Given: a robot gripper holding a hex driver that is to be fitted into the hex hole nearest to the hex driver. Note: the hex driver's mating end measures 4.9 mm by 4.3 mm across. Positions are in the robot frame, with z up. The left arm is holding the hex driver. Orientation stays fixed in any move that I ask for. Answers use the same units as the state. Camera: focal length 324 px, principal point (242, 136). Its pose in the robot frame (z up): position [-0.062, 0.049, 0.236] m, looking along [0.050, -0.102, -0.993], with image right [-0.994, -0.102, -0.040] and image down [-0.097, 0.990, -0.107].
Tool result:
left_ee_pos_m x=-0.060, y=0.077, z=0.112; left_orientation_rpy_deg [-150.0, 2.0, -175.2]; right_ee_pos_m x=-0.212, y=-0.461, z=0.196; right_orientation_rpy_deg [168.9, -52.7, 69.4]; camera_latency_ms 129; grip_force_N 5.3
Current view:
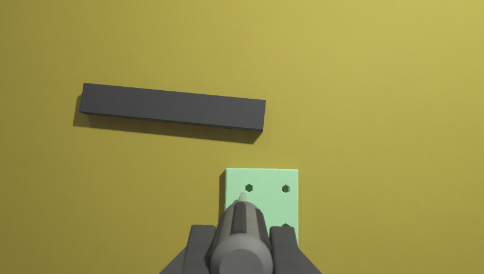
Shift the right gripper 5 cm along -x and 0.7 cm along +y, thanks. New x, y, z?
x=-0.262, y=-0.454, z=0.196
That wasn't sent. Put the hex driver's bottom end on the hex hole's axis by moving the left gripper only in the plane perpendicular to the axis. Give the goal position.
x=-0.063, y=0.072, z=0.112
